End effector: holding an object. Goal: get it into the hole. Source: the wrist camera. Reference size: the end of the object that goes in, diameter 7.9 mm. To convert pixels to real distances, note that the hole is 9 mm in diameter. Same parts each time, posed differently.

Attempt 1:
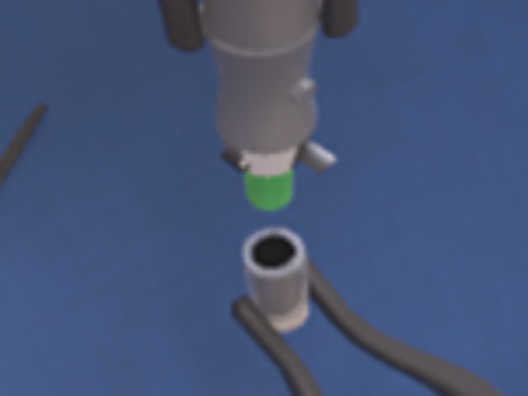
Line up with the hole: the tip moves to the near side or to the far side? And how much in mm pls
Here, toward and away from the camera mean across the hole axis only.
near side, 1.1 mm
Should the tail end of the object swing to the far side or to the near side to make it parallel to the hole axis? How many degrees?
far side, 11 degrees
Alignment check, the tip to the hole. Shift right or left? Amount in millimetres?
left, 0.7 mm
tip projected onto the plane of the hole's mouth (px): (276, 246)

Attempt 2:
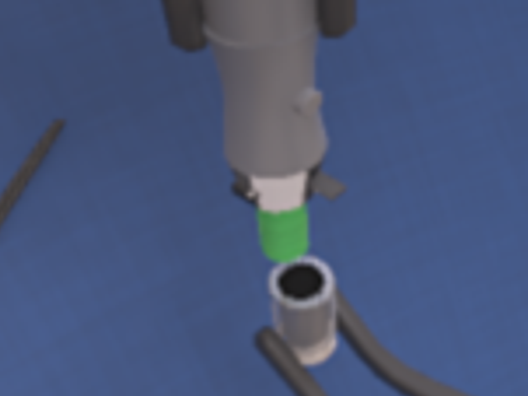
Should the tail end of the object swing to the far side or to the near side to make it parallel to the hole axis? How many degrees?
0 degrees
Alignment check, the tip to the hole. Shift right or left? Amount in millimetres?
right, 2.2 mm
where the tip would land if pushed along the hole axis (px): (288, 281)

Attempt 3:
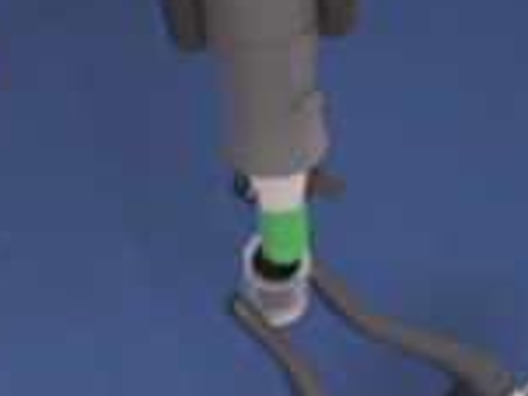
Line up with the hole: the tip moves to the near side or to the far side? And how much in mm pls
near side, 0.8 mm
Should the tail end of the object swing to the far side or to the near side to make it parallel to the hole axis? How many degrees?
near side, 15 degrees
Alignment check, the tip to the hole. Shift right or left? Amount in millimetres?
left, 1.5 mm
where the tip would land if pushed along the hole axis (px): (284, 255)

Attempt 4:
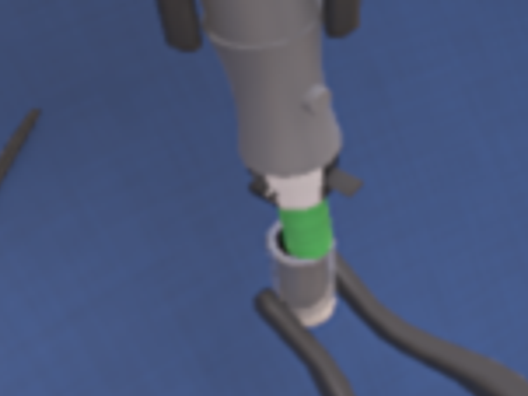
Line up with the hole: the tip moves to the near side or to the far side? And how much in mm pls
far side, 6.3 mm
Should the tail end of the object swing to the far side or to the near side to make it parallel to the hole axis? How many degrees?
0 degrees
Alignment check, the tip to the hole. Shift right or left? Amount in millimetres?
left, 1.6 mm
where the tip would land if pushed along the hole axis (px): (310, 266)

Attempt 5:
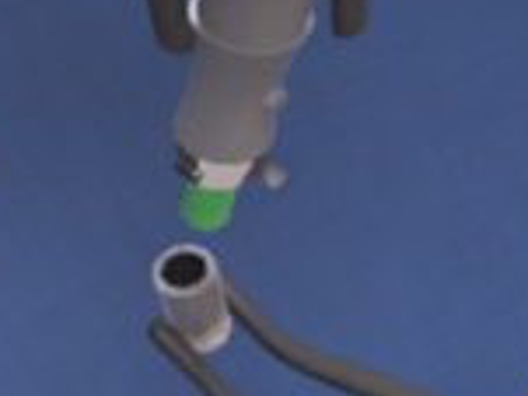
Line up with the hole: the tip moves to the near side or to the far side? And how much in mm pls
near side, 2.3 mm
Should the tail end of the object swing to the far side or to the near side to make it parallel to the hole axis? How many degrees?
far side, 11 degrees
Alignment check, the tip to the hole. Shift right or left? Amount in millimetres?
left, 6.3 mm
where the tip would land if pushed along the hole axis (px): (215, 251)
